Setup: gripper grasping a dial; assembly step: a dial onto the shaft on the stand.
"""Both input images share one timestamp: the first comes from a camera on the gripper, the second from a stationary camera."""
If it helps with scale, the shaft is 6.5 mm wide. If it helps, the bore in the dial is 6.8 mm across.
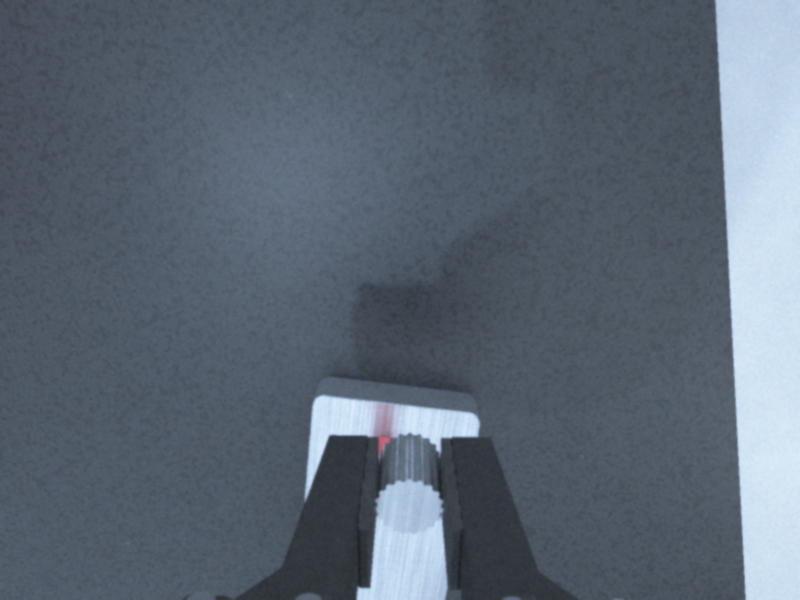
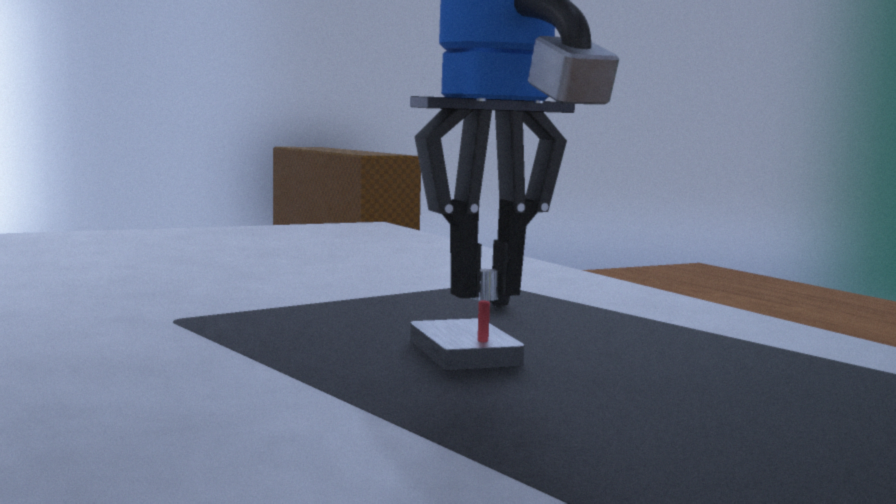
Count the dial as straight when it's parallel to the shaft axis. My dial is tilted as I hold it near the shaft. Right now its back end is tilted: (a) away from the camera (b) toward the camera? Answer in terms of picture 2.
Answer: a
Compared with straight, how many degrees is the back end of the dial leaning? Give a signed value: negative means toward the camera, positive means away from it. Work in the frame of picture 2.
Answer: +2°
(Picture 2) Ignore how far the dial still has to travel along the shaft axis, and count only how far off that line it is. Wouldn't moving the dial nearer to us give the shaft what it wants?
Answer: No
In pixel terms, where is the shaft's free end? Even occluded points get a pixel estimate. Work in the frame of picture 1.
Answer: [378, 499]
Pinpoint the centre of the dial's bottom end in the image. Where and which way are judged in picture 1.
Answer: [409, 458]
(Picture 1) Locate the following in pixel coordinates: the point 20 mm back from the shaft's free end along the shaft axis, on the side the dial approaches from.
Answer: [373, 560]
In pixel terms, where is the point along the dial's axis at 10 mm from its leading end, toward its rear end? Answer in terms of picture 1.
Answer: [409, 487]
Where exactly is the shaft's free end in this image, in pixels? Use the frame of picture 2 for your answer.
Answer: [484, 301]
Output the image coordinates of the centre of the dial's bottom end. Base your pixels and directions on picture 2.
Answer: [484, 298]
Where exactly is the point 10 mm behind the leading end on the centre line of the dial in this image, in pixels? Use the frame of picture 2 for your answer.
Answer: [484, 281]
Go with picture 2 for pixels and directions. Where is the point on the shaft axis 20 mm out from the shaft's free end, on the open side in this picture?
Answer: [485, 267]
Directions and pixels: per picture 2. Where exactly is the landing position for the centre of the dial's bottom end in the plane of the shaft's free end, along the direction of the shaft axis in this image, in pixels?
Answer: [484, 307]
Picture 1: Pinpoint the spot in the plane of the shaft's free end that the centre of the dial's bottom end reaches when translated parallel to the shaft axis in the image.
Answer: [409, 446]
